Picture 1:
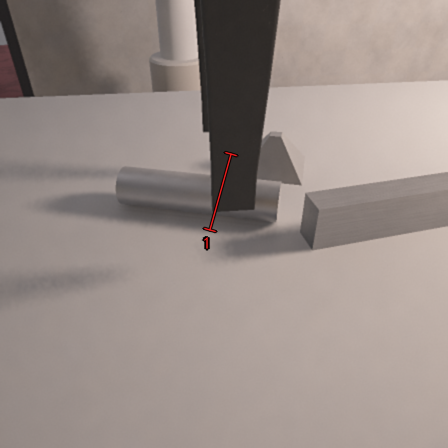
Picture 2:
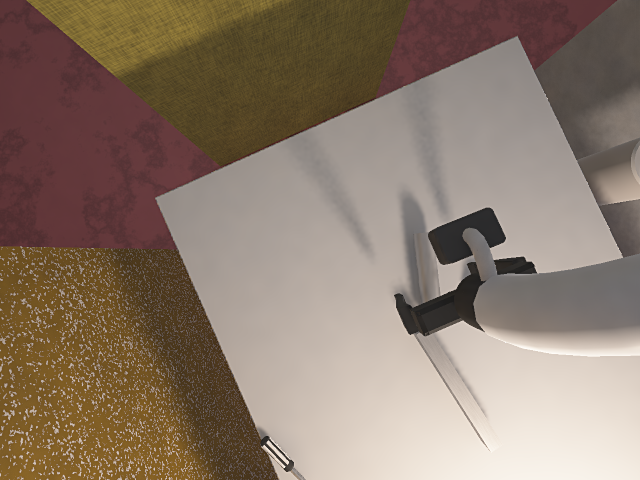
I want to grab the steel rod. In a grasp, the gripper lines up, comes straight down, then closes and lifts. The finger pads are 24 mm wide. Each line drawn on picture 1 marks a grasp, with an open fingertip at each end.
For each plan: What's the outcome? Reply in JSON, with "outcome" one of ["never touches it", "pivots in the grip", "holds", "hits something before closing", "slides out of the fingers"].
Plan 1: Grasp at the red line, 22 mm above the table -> {"outcome": "slides out of the fingers"}
